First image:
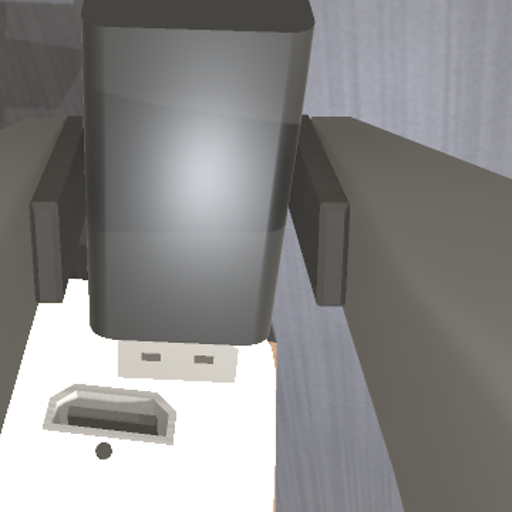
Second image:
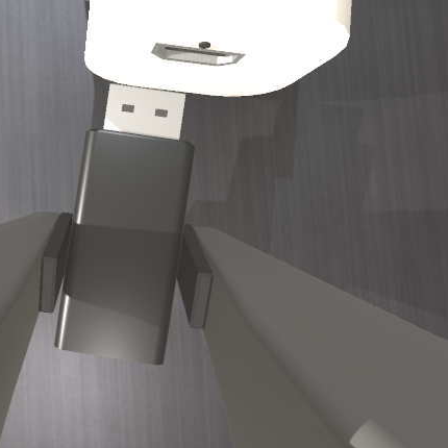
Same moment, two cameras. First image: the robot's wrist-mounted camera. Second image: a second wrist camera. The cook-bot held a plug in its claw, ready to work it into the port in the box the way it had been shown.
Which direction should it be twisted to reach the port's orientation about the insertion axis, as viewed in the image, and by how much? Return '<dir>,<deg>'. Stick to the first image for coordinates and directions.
clockwise,5.8

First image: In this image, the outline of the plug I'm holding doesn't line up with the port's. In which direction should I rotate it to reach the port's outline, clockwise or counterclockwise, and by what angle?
Clockwise, 5.8°.

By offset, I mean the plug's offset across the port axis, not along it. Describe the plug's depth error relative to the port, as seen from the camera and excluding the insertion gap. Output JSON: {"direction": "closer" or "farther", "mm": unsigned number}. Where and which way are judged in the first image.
{"direction": "farther", "mm": 1.4}

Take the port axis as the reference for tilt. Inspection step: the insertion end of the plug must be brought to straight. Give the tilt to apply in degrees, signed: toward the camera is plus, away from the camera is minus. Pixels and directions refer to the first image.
-3.3°

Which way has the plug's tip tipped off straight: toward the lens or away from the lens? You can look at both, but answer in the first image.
Toward the lens, by 3.3°.

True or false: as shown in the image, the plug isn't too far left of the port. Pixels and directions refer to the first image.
True

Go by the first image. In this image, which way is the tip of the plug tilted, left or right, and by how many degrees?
Left, 3.3 degrees
